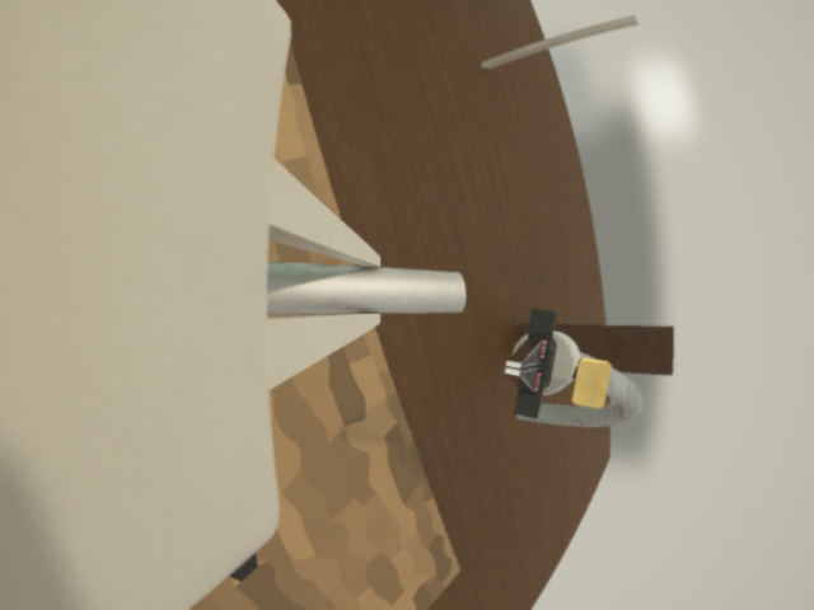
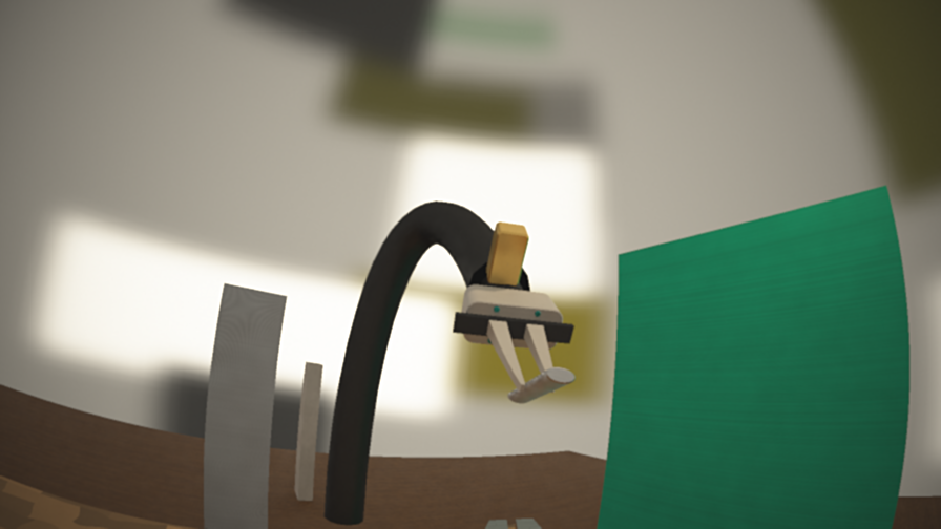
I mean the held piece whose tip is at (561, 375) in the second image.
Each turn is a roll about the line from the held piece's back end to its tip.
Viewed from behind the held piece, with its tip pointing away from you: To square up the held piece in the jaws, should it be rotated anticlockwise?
No
